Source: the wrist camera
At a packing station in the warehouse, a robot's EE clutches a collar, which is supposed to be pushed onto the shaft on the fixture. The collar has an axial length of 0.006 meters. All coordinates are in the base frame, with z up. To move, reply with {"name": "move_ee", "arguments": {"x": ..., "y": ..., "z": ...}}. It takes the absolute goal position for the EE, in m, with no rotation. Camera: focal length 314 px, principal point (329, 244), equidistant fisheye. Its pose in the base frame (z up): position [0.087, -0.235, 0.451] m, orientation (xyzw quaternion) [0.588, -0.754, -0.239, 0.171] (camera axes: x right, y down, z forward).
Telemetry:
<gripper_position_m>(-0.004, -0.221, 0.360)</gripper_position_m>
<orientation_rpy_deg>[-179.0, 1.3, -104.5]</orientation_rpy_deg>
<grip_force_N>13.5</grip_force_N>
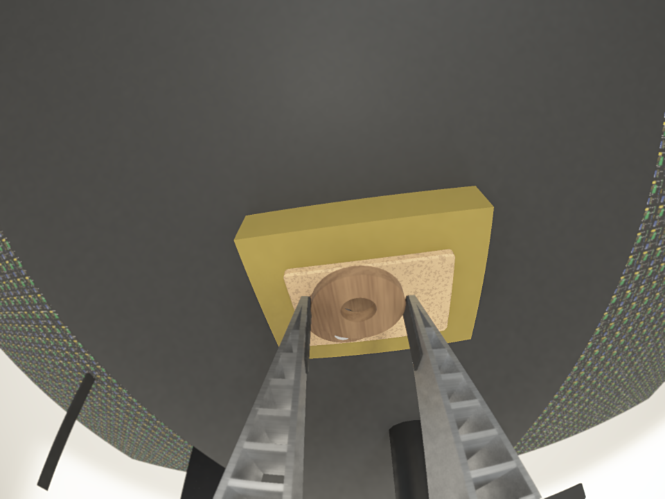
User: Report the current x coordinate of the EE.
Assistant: -0.004 m
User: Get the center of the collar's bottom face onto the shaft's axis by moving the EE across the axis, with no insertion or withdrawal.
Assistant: {"name": "move_ee", "arguments": {"x": -0.026, "y": -0.210, "z": 0.360}}
